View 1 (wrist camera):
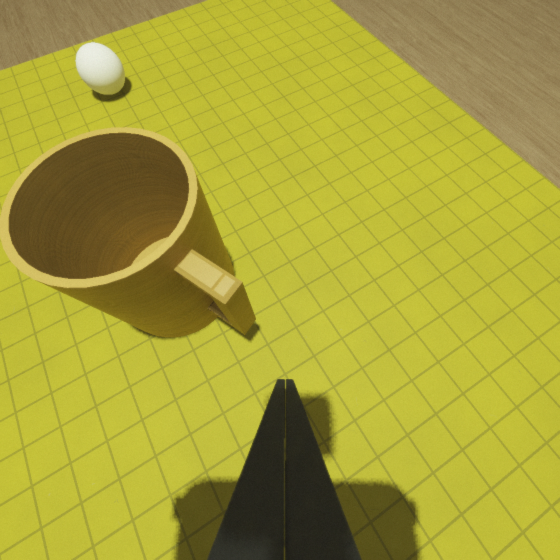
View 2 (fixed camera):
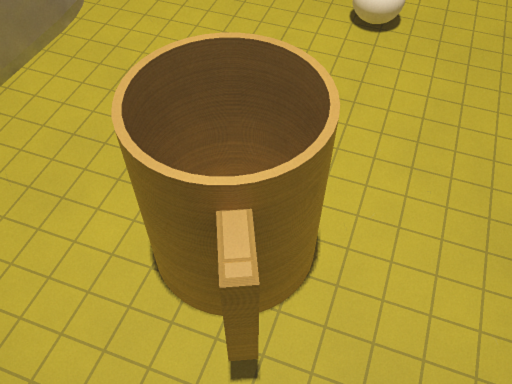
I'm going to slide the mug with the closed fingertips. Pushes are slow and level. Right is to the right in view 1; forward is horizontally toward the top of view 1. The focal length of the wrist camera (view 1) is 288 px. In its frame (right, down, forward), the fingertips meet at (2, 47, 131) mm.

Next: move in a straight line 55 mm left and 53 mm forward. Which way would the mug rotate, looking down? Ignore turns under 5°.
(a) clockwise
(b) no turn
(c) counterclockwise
b
